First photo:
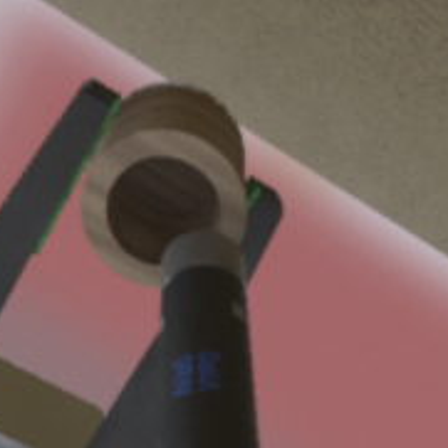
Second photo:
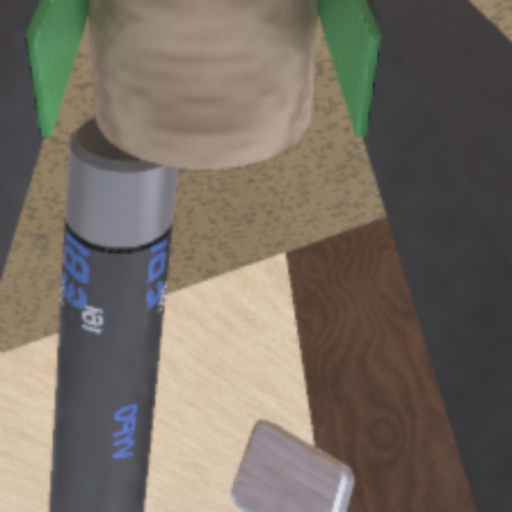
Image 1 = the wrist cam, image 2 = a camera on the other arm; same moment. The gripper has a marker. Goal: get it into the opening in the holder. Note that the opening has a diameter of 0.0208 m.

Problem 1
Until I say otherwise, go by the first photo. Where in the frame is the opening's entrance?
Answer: [163, 213]
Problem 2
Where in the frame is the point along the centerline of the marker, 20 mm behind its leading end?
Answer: [204, 326]
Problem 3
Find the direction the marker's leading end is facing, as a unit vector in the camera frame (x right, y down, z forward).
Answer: [-0.02, -0.67, 0.74]
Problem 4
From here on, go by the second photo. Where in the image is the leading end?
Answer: [125, 135]
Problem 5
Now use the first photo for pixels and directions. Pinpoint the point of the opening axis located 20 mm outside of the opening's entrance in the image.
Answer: [156, 258]
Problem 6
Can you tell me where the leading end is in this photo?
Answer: [202, 264]
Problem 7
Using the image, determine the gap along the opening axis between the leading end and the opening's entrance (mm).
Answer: 2.8
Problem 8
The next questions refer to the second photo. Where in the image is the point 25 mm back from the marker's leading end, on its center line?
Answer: [113, 292]
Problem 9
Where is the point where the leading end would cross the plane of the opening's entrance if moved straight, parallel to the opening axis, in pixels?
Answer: [125, 116]
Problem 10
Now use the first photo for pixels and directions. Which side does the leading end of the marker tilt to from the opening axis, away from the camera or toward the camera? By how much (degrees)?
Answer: 7 deg toward
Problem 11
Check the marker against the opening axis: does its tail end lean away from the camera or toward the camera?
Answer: away
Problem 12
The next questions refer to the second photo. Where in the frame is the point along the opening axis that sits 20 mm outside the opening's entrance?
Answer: [203, 221]
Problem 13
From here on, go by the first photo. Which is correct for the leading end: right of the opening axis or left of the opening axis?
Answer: right
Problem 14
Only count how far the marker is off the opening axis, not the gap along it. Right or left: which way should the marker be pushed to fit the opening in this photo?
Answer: It should be pushed to the left.
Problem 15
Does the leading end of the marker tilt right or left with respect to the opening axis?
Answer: left
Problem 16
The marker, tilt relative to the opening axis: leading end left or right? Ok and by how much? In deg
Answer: 3 deg left
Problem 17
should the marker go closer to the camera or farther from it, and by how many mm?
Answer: closer to the camera, 7.7 mm
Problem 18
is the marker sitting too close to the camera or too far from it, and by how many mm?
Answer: too far from the camera, 7.7 mm
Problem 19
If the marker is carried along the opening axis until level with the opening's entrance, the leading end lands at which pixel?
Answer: [203, 257]
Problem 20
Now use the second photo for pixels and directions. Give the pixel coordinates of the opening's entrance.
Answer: [203, 103]
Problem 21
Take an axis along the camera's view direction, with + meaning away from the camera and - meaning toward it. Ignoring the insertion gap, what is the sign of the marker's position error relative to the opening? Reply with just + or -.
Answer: -
